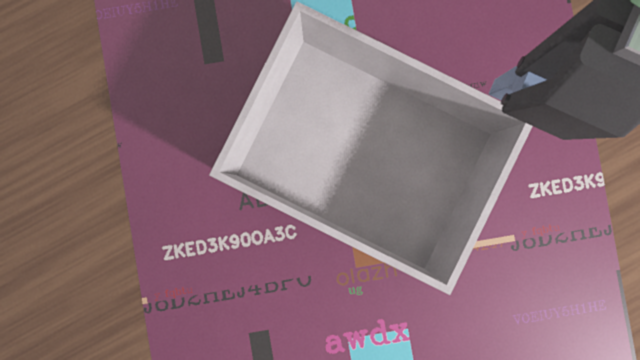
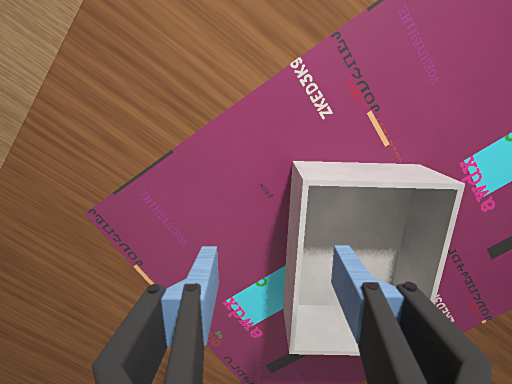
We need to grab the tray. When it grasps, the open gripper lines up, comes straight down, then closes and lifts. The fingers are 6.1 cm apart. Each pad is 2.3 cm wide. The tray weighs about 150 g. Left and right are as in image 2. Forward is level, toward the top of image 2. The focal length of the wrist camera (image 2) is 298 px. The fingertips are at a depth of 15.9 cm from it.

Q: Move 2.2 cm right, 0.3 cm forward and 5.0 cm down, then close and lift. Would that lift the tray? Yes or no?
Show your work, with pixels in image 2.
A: Open fingertips: [257, 221] and [346, 221]
Their height above the table: 6.4 cm
Way in: clear.
Between the pads: nothing. They close 0.5 cm short of it.
Answer: No

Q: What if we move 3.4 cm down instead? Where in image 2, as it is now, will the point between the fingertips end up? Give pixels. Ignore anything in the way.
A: [271, 236]

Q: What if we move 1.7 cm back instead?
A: [274, 291]
